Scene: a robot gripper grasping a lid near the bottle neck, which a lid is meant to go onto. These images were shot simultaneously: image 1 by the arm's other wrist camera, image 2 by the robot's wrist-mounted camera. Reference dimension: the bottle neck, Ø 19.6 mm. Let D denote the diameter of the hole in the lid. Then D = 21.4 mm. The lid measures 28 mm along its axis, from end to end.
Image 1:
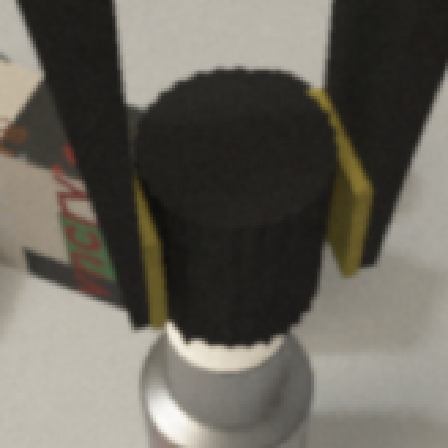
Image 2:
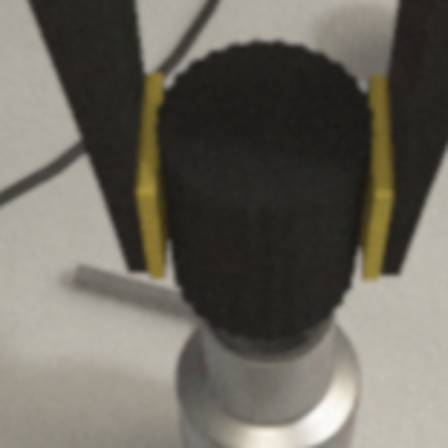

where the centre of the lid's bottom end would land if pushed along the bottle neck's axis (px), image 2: [263, 306]
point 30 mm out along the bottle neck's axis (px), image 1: [227, 194]
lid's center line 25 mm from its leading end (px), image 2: [264, 137]
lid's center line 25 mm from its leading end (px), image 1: [235, 160]
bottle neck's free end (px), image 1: [227, 317]
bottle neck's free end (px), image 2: [269, 306]
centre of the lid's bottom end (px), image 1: [233, 274]
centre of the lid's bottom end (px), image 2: [263, 260]
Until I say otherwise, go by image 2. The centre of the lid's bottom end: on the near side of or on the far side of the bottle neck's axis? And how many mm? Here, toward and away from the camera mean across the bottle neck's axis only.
0.0 mm
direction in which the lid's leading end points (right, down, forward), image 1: [0.00, 0.46, 0.89]
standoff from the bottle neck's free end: 11.4 mm
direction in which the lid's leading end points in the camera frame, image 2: [0.01, 0.48, 0.88]
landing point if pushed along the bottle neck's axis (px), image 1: [232, 315]
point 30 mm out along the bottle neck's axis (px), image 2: [272, 173]
